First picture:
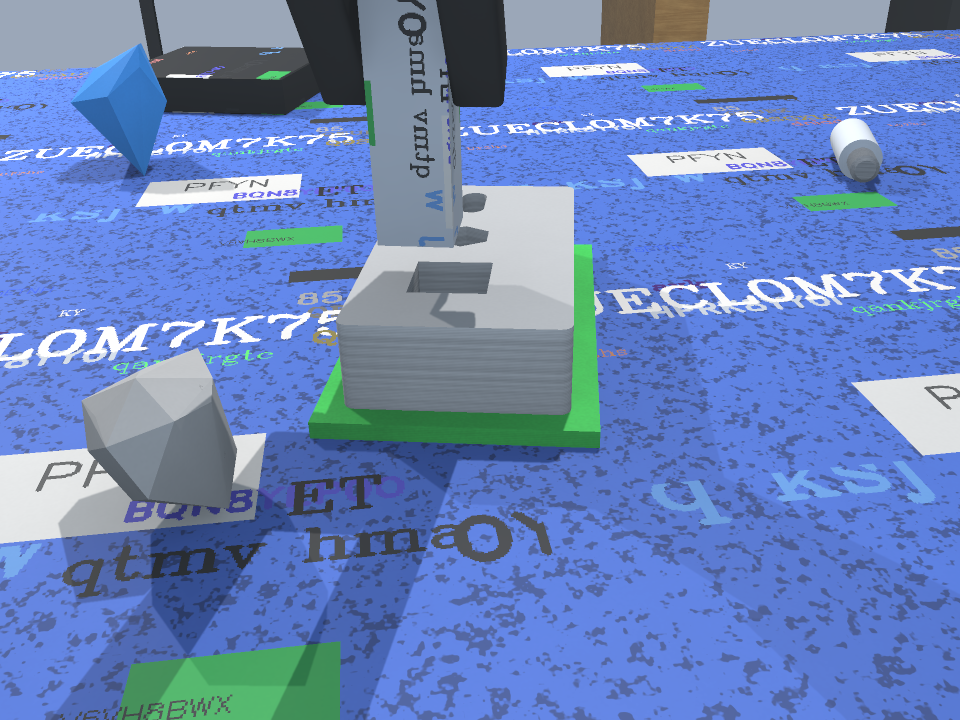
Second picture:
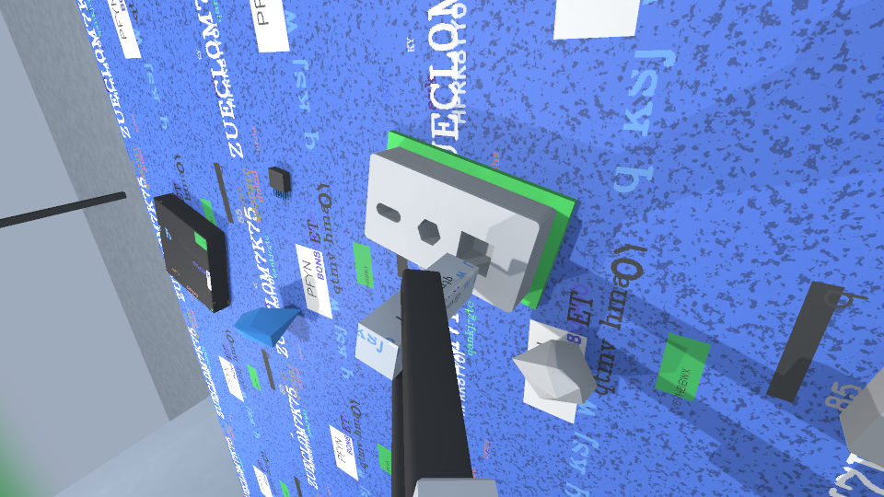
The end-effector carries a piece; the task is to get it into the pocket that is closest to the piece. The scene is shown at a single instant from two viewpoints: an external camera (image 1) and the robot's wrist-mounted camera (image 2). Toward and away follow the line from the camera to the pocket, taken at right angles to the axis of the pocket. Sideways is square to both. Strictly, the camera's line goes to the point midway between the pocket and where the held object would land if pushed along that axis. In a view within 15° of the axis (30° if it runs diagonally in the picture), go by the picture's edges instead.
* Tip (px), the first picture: (421, 230)
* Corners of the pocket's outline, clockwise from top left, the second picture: (461, 230), (494, 246), (486, 277), (454, 262)
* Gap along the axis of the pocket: 12 mm
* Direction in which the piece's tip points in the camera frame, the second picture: [0.50, -0.38, 0.78]
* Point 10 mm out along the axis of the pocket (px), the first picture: (449, 237)
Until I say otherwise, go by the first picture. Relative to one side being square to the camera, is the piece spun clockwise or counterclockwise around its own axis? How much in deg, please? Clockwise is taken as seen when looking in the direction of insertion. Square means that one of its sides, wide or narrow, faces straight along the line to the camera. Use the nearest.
11 degrees clockwise
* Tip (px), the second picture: (459, 274)
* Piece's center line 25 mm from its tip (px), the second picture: (432, 299)
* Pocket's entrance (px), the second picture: (473, 254)
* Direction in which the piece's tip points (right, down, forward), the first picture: [0.02, 0.85, 0.53]
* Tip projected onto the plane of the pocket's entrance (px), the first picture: (424, 276)
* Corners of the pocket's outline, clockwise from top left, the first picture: (418, 261), (493, 262), (486, 293), (406, 292)
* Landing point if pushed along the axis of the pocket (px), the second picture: (471, 265)
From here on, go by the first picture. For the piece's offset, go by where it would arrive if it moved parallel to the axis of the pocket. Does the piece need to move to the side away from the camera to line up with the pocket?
No
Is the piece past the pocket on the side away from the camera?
Yes
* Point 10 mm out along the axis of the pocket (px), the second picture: (463, 262)
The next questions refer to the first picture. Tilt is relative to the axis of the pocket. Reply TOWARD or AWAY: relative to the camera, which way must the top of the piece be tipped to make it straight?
AWAY
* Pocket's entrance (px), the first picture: (451, 277)
